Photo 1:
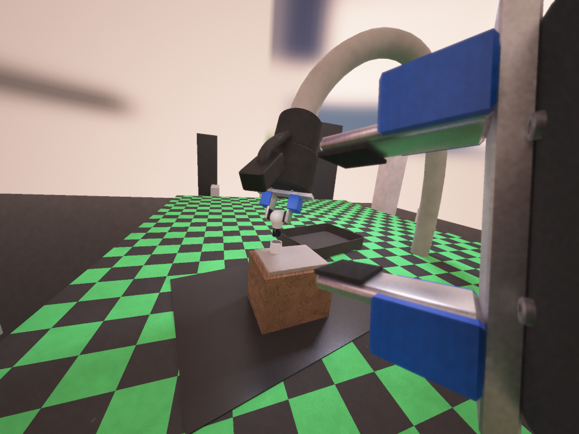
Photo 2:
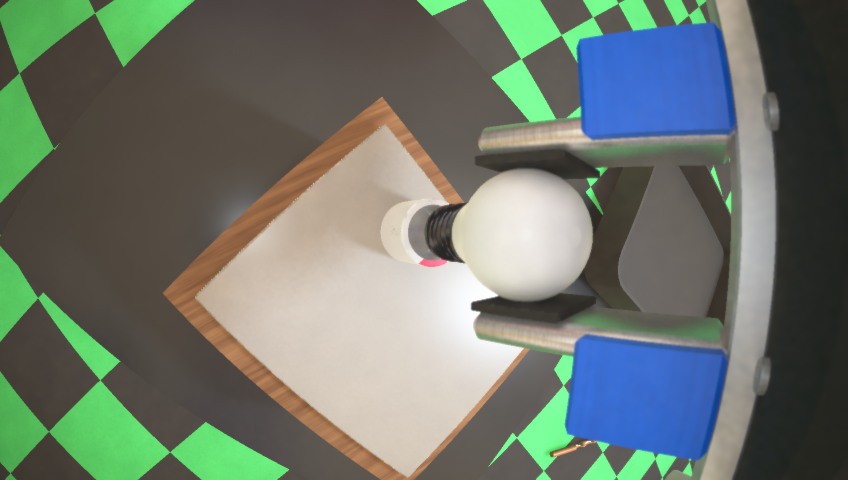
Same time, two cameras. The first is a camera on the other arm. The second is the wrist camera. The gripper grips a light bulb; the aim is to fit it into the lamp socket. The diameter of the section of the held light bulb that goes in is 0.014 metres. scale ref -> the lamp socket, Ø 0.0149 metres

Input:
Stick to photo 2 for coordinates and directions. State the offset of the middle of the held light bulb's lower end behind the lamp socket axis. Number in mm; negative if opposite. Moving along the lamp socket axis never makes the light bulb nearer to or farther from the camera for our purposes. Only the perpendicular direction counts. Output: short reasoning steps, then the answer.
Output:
Photo 2: leading end at [448, 232], lamp socket at [433, 232]
Photo 1: leading end at [276, 235], lamp socket at [276, 241]
Let g be the gap along the axis, d the offset away from photo 2's camera, and s the offset downward in photo 2
s ≈ -0.1 mm
In photo 2 it looks 3.7 mm out along the axis: 0.45 g + 0.89 d = 3.7
In photo 1 it looks 8.9 mm out along the axis: 0.93 g + 0.34 d - 0.14 s = 8.9
Solving: g = 9.9 mm, d = -0.8 mm
Answer: -0.8
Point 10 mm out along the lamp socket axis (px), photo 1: [276, 235]
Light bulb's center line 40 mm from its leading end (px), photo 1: [278, 210]
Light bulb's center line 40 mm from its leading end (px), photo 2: [568, 236]
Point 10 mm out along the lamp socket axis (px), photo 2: [452, 233]
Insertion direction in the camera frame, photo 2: [-0.43, -0.03, 0.90]
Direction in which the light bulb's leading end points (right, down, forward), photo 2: [-0.43, -0.03, 0.90]
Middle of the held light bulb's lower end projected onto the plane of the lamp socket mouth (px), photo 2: [430, 232]
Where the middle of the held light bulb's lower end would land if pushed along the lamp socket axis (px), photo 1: [275, 241]
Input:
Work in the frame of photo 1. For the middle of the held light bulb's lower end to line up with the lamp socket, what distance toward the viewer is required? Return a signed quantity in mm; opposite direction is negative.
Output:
-0.8
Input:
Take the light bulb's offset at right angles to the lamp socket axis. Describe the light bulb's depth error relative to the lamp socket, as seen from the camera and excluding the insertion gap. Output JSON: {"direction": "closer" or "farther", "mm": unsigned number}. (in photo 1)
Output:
{"direction": "closer", "mm": 0.8}
